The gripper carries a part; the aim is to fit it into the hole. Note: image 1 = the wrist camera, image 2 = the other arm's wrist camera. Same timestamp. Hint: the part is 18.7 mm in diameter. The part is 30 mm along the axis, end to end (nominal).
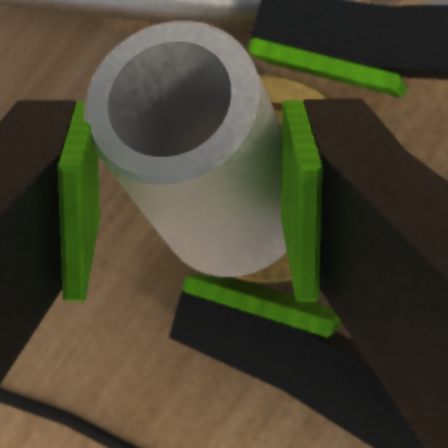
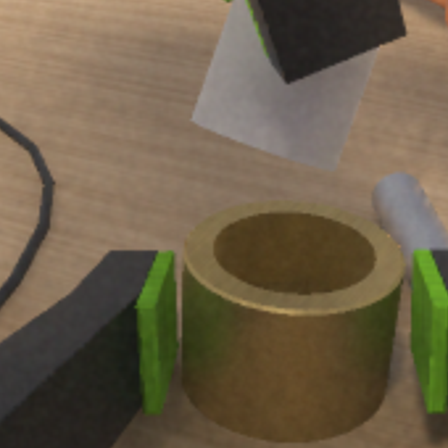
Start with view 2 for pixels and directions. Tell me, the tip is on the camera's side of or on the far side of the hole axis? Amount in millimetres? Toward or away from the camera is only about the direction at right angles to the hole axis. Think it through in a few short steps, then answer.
Tip at (263, 144), hole at (294, 250)
Gap along the axis ≈ 12.4 mm
Pushed straight in, it lands at (257, 233)
Its miss has a component of 14.3 px away from the camera
Scale that way ≈ 3.9 px/mm
Offset = 14.3 / 3.9 = 3.7 mm
So: far side, 3.7 mm
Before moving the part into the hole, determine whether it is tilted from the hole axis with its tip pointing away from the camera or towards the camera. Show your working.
If it were straight, the part would be seen about 66° from end-on
It's seen about 86° from end-on
Its tail end leans 86 - 66 = 20° away from the camera, so its tip points towards the camera
So: towards
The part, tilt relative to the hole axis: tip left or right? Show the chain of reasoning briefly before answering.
Tip at (263, 144)
10 mm back along its center line: (290, 67)
If it were straight, that would be at (268, 67)
The difference has a component of 22.1 px right
At about 8.35 px/mm, that's 22.1 / 8.35 = 2.6 mm
Its tail end leans asin(2.6 / 10) = 15° that way, so its tip points left
So: left
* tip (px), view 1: (232, 204)
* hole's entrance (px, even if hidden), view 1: (266, 177)
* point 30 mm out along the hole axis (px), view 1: (282, 170)
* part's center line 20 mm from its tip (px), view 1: (193, 138)
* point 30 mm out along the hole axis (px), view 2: (314, 19)
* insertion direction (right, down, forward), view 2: [-0.06, 0.87, 0.49]
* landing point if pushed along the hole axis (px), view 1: (229, 204)
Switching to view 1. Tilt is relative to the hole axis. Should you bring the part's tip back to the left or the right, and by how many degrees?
The left, 14°
